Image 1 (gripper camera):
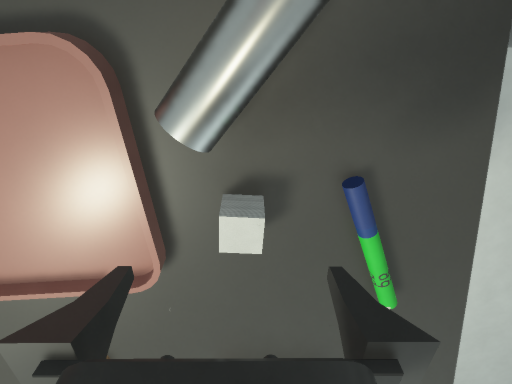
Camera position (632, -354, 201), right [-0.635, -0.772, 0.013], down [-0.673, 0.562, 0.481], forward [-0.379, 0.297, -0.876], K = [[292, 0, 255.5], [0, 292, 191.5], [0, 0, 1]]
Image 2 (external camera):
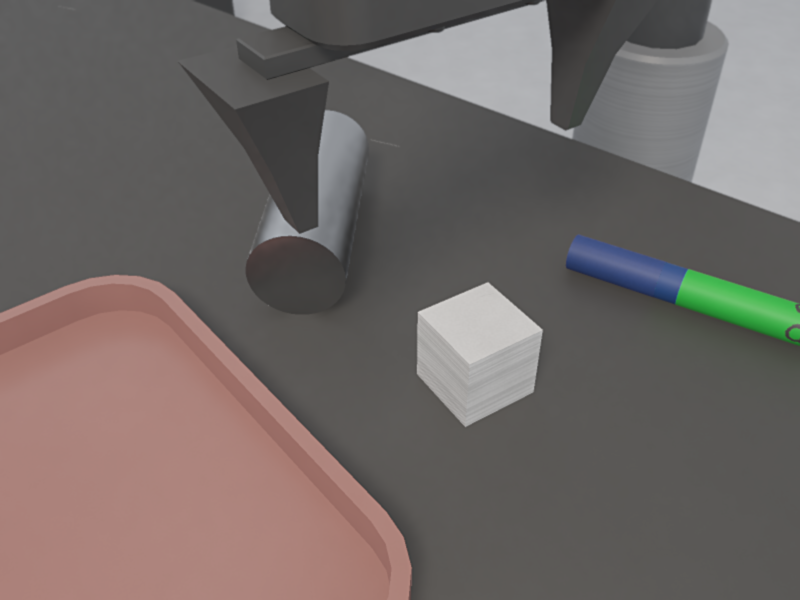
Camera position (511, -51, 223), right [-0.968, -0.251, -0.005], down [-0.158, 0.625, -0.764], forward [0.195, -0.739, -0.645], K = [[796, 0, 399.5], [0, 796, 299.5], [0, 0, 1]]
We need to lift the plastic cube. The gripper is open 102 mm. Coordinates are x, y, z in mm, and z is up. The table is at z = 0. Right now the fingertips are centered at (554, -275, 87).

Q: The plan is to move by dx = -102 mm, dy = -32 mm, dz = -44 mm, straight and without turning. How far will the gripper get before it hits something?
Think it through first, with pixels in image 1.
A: Path of the gripper's tip: (230, 271) to (356, 286)
Height above the table: 87 mm to 43 mm
Nothing is in the way.
Answer: All the way
